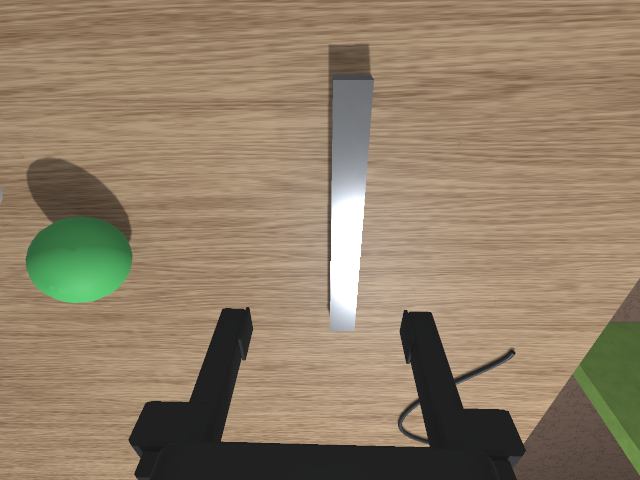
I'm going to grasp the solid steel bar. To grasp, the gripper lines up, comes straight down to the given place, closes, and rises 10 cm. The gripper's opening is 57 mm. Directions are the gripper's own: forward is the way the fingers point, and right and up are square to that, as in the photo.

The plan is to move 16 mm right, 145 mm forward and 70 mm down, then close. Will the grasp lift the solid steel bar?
Yes

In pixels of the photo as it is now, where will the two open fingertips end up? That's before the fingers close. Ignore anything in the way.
(312, 243) and (378, 244)
